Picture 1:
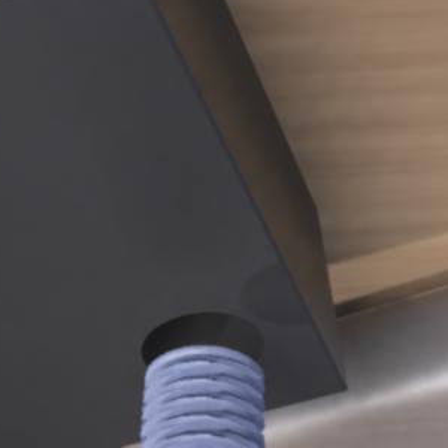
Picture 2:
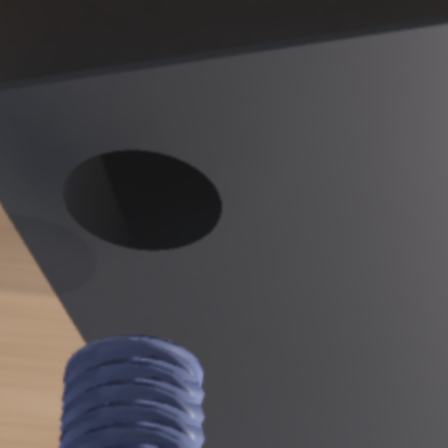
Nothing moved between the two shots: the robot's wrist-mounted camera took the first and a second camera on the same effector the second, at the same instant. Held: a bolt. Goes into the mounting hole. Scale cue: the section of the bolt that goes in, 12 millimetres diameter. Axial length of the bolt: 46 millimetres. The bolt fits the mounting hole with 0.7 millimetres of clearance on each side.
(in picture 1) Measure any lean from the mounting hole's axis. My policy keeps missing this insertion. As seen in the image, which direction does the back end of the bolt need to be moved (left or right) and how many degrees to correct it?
Right, 5 degrees
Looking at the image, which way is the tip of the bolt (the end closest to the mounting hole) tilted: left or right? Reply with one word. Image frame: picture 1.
right
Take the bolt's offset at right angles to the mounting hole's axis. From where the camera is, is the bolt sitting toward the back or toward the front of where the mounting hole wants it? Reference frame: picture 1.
front
